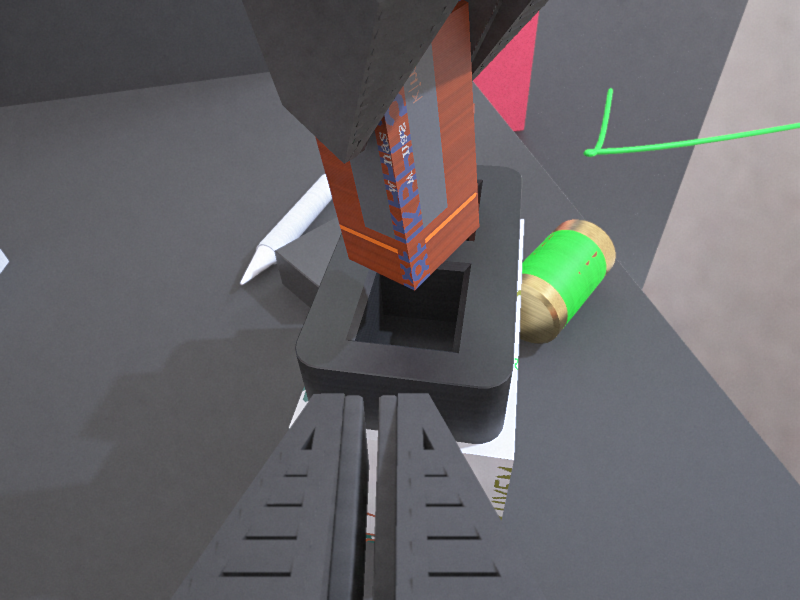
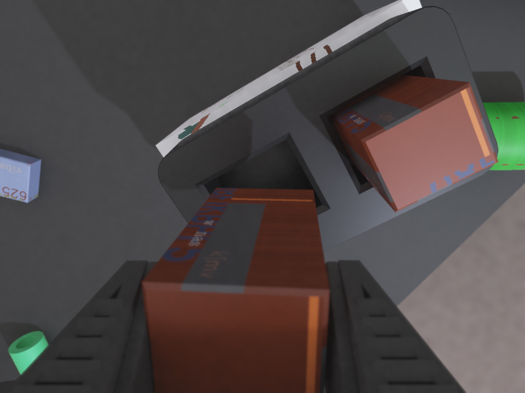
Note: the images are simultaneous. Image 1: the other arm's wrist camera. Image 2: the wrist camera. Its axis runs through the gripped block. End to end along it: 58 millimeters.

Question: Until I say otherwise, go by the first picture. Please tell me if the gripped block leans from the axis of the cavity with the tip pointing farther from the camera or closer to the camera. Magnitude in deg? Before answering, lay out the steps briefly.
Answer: If it were straight, the gripped block would be seen about 51° from end-on
It's seen about 50° from end-on
Its tail end leans 51 - 50 = 1° closer to the camera, so its tip points farther from the camera
Answer: farther, 1 degree
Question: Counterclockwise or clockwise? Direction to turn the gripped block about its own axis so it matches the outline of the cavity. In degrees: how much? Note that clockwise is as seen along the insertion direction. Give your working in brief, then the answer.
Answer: Across its tip, its midline runs from (385, 232) to (446, 258)
Matched to the cavity, that would run from (377, 244) to (453, 245)
So it's rolled about 29° clockwise
Answer: counterclockwise, 29 degrees
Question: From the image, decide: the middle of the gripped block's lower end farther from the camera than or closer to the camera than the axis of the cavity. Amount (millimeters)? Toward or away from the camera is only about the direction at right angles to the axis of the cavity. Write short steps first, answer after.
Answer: The first picture: tip at (414, 245), cavity at (412, 299)
The second picture: tip at (264, 223), cavity at (263, 196)
Let g be the gap along the axis, d the offset away from the first picture's camera, and s the offset to the right in the first picture
s ≈ 1.1 mm
In the first picture it looks 14.7 mm out along the axis: 0.71 g + 0.7 d = 14.7
In the second picture it looks 8.3 mm out along the axis: 0.34 g - 0.61 d + 0.72 s = 8.3
Solving: g = 21.2 mm, d = -0.5 mm
Answer: closer, 0.5 mm
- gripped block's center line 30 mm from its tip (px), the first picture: (399, 146)
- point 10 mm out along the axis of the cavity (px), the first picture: (411, 274)
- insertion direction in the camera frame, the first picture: [0.04, 0.71, 0.70]
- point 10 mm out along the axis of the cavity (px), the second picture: (263, 207)
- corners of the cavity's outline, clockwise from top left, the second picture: (202, 186), (286, 140), (323, 206), (242, 247)
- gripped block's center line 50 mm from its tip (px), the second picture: (242, 320)
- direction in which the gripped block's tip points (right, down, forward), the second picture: [0.09, -0.28, 0.96]
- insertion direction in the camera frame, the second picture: [0.00, -0.34, 0.94]
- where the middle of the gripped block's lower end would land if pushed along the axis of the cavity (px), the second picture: (264, 199)
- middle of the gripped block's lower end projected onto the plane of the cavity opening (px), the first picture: (416, 300)
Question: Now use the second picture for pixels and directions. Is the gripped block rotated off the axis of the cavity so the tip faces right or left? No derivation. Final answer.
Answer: right
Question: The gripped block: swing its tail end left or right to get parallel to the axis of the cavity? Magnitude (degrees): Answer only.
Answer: right, 5 degrees
